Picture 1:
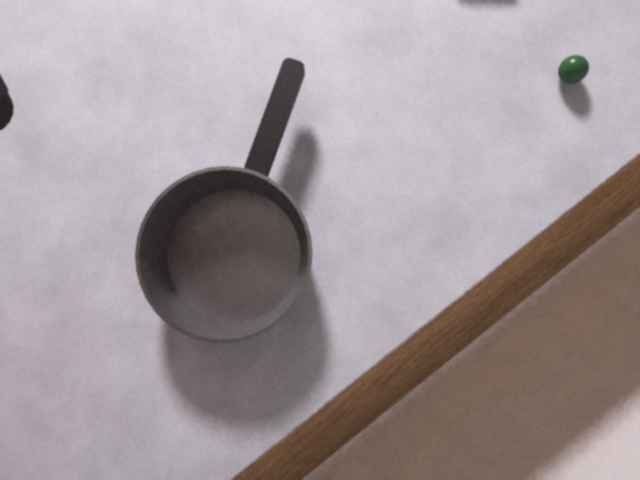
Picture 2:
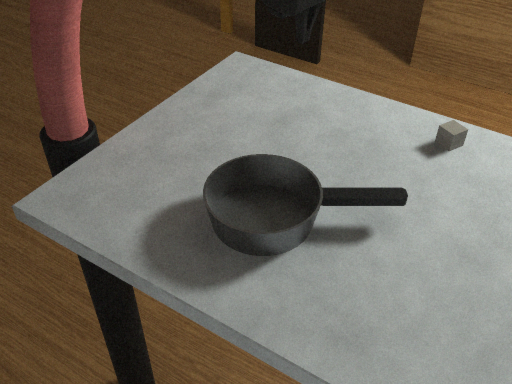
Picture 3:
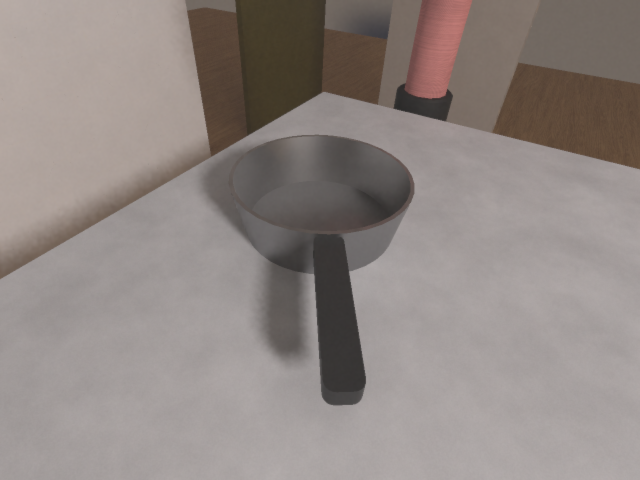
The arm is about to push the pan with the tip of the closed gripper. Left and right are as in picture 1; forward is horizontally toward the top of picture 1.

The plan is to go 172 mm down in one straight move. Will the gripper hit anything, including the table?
No
